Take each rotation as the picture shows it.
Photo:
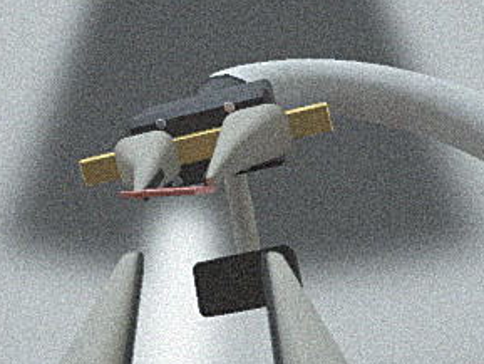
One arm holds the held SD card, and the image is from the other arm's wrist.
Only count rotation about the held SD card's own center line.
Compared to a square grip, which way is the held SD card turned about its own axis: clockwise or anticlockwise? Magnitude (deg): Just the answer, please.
9° clockwise
